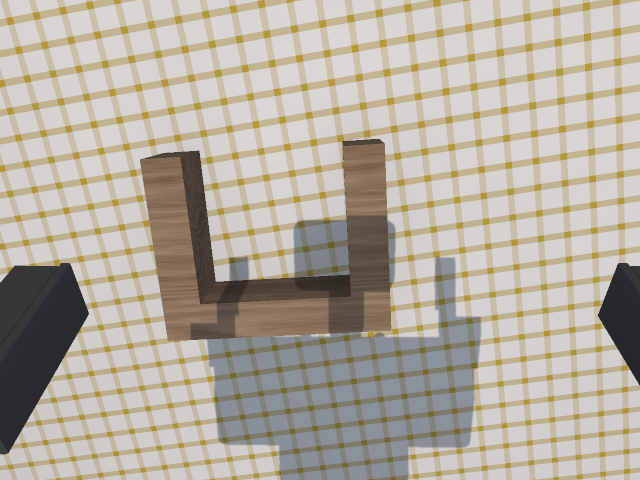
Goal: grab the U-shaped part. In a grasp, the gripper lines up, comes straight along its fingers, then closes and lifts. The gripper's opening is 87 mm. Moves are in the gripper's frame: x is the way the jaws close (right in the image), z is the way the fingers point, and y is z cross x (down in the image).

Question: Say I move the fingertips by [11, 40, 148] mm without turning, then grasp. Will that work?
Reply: Yes.
